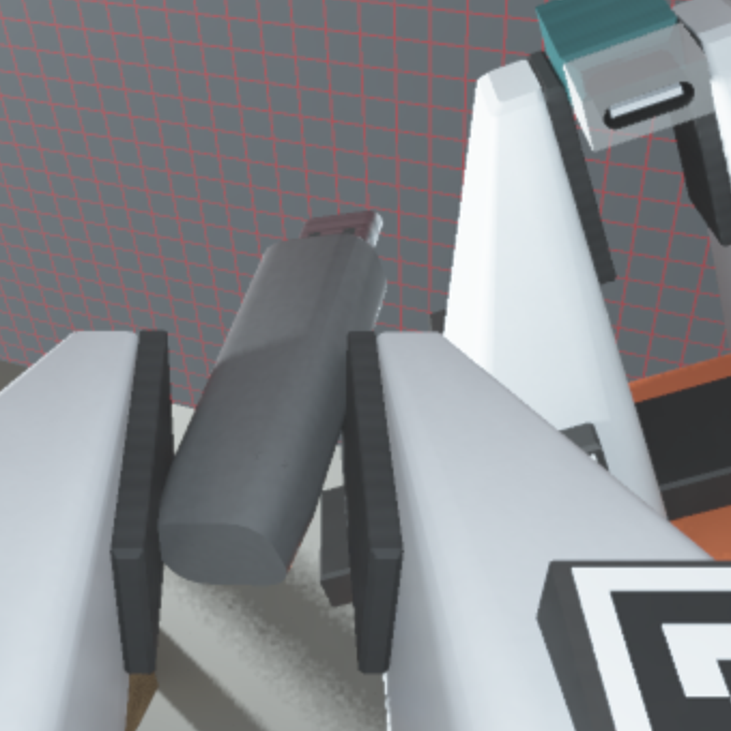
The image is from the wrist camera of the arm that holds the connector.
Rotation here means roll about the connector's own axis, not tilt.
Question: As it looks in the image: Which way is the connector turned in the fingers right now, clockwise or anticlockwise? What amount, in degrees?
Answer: Anticlockwise, 23°
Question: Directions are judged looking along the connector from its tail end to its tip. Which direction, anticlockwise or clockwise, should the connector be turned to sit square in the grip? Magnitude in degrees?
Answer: Clockwise, 23°
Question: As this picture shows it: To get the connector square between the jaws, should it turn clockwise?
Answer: Yes
